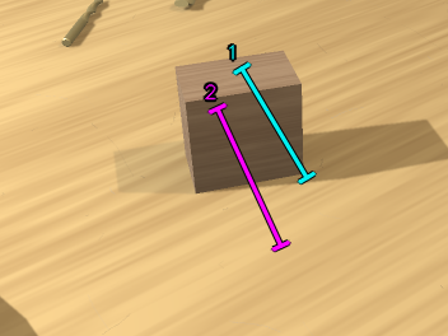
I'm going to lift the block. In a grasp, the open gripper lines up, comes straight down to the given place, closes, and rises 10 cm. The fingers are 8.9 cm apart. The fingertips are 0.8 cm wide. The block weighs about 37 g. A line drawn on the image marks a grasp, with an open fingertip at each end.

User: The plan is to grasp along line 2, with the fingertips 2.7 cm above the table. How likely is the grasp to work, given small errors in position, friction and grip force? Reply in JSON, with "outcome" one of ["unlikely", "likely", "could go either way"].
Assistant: {"outcome": "unlikely"}
